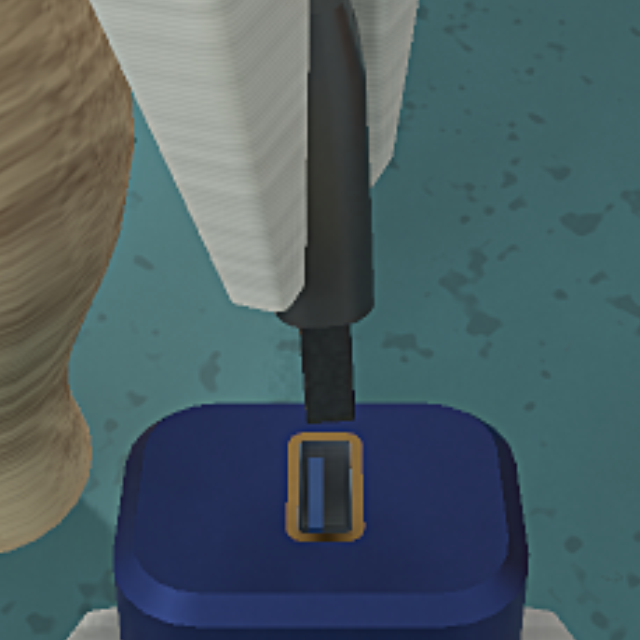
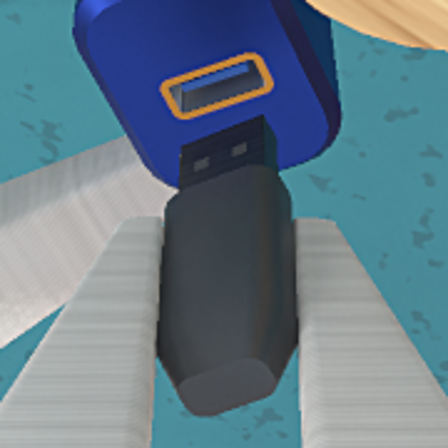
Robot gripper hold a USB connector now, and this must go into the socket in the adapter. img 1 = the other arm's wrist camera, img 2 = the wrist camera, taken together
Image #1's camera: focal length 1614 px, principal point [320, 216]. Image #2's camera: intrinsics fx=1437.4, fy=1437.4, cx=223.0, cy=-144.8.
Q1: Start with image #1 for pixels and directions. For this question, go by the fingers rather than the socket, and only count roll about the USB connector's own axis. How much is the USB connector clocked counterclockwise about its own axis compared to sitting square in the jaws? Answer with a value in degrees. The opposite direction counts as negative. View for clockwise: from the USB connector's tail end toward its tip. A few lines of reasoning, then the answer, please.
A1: Across its tip, its midline runs from [303, 383] to [351, 379]
Square in the fingers, that would run from [305, 375] to [349, 386]
So it's rolled about 26° counterclockwise
Answer: +26

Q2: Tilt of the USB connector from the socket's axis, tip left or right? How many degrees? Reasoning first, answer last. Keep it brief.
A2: Tip at [327, 381]
30 mm back along its center line: [309, 104]
If it were straight, that would be at [327, 105]
The difference has a component of 18.1 px left
At about 12.02 px/mm, that's 18.1 / 12.02 = 1.5 mm
Its tail end leans asin(1.5 / 30) = 3° that way, so its tip points right
Answer: right, 3°

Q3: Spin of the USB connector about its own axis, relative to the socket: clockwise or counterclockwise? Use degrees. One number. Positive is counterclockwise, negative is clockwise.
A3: +3

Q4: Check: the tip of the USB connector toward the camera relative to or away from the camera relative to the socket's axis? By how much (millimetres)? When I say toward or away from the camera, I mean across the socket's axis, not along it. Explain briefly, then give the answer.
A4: Image #1: tip at [327, 381], socket at [325, 485]
Image #2: tip at [228, 141], socket at [217, 86]
Let g be the gap along the axis, d the offset away from image #1's camera, and s the offset to the right in image #1
s ≈ 0.2 mm
In image #1 it looks 9.6 mm out along the axis: 0.71 g + 0.7 d = 9.6
In image #2 it looks 1.5 mm across the axis (right is positive): 0.92 d + 0.38 s = 1.5
Solving: g = 12.0 mm, d = 1.5 mm
Answer: away, 1.5 mm
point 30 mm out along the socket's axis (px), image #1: [325, 233]
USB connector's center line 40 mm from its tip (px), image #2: [226, 380]
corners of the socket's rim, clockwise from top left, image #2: [167, 86], [252, 57], [267, 85], [182, 114]
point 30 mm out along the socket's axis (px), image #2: [217, 245]
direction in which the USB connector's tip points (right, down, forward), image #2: [0.01, -0.45, 0.90]
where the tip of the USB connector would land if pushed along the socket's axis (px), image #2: [227, 83]
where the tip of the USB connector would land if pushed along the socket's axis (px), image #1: [326, 474]

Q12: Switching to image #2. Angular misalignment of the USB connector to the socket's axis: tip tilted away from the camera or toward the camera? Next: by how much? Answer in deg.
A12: away, 3°

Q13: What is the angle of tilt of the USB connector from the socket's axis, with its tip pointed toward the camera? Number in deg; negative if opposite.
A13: -3

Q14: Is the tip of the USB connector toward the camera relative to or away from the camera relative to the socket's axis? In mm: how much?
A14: toward, 0.4 mm

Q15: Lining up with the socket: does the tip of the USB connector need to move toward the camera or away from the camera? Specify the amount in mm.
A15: away, 0.4 mm
